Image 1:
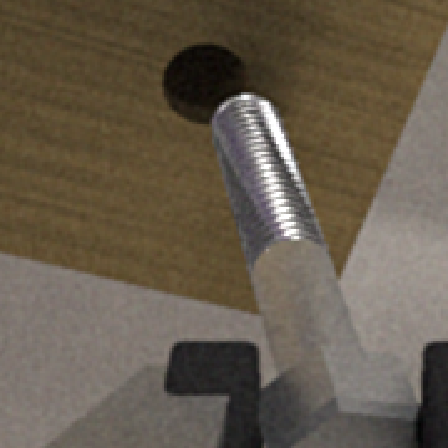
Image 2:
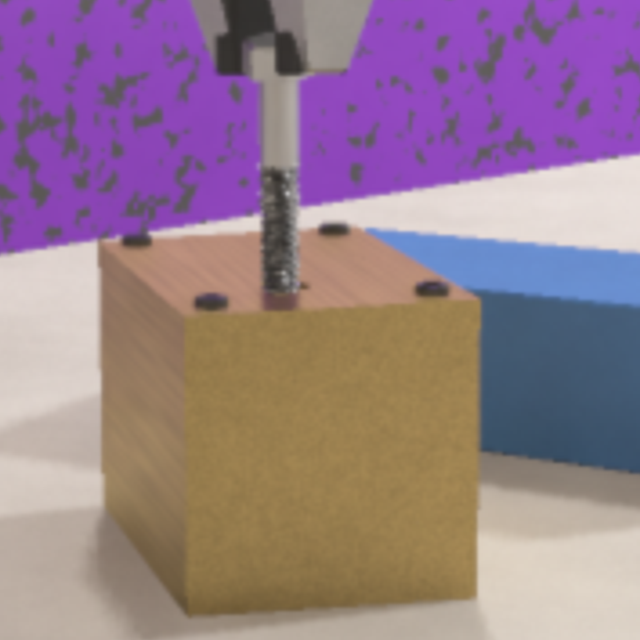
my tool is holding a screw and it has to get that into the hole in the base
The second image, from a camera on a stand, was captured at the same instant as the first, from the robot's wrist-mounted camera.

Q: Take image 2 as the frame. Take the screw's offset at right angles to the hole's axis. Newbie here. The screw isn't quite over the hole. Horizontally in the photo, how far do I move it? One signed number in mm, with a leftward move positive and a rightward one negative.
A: -1.0 mm

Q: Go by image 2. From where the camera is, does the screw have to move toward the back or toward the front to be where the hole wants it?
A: back

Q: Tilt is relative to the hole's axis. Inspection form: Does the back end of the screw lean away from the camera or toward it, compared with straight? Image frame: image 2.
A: The back end leans 8° toward the camera.

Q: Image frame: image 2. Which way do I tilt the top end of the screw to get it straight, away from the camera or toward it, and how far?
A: Away from the camera, 8 degrees
